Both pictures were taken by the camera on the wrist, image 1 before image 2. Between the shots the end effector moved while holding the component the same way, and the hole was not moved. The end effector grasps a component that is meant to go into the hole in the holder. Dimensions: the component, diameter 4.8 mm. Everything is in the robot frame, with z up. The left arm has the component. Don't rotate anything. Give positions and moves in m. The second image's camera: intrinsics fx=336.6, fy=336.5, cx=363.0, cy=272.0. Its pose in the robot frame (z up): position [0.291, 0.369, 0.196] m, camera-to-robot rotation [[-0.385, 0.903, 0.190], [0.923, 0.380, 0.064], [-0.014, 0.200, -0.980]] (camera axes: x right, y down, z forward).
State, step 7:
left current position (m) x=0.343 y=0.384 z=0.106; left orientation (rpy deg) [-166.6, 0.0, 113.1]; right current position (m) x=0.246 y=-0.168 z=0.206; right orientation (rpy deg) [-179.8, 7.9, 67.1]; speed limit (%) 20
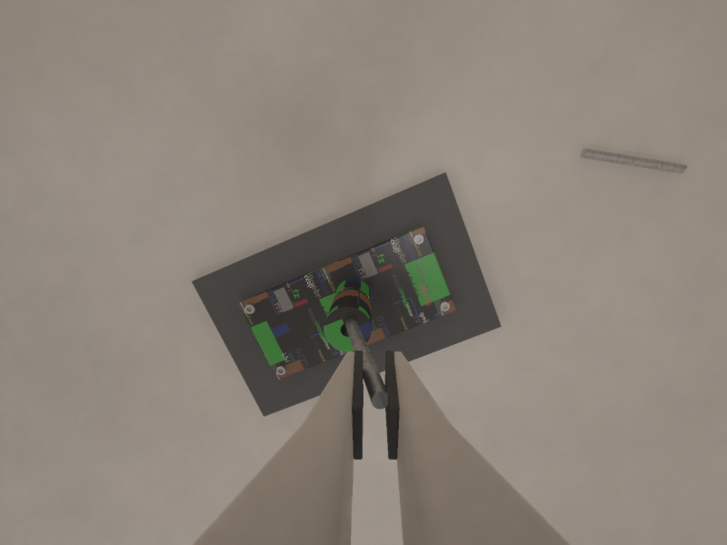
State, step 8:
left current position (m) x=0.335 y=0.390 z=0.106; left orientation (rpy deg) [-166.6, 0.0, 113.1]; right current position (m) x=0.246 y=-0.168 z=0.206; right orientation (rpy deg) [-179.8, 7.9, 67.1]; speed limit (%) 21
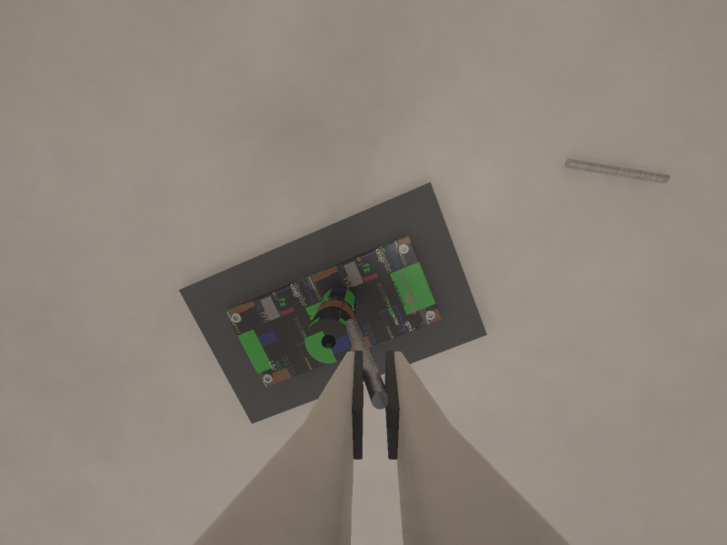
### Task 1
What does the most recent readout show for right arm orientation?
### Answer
[-179.8, 7.9, 67.1]
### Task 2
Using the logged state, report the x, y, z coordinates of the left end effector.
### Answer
x=0.335 y=0.390 z=0.106
